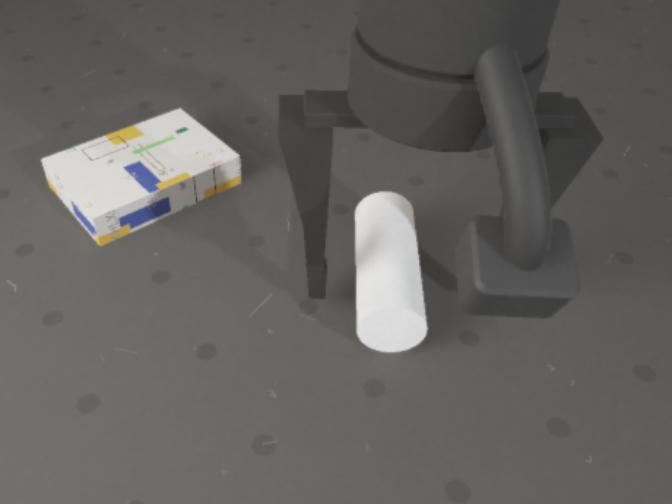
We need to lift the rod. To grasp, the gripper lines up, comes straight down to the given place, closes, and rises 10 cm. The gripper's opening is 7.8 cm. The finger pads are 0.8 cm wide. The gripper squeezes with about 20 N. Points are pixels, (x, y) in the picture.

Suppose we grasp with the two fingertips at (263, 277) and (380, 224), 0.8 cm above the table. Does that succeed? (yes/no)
no
